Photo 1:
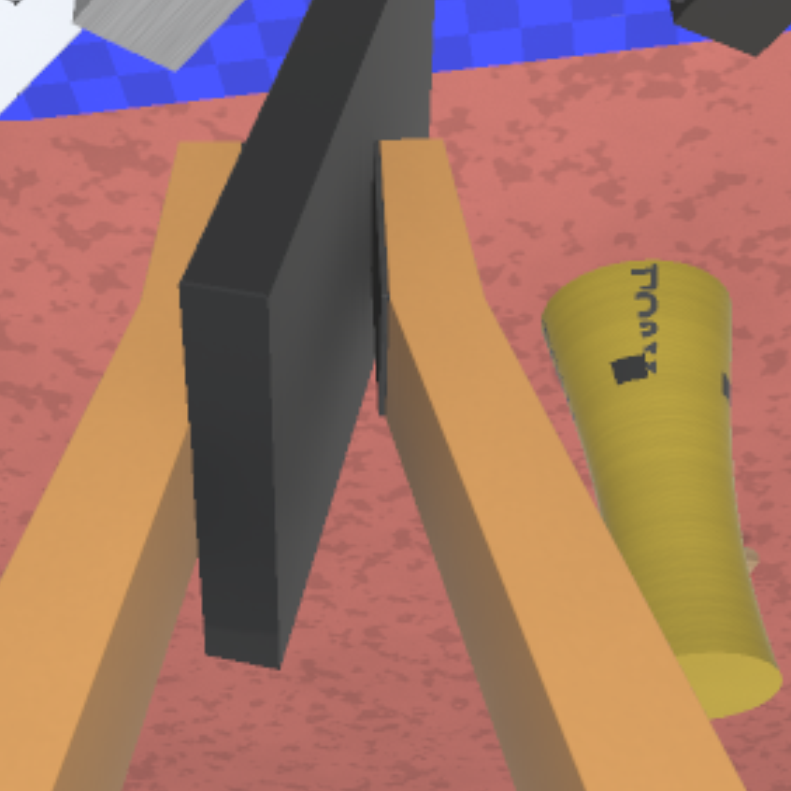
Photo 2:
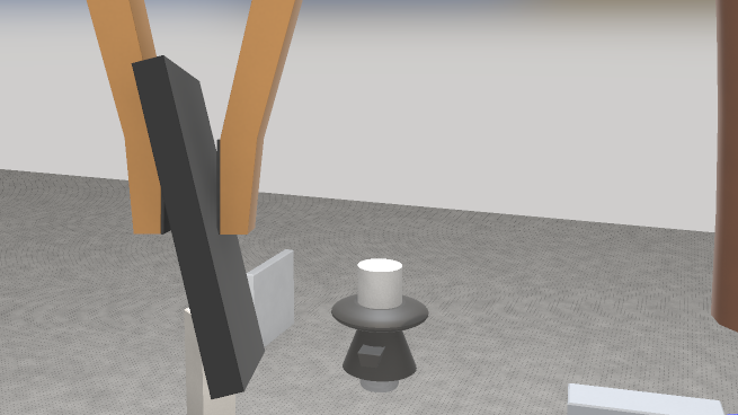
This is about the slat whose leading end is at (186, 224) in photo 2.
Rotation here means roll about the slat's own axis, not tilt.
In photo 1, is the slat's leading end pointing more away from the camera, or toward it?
away
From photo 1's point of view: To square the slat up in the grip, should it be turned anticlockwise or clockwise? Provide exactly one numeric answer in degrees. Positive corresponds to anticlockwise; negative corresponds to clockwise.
14
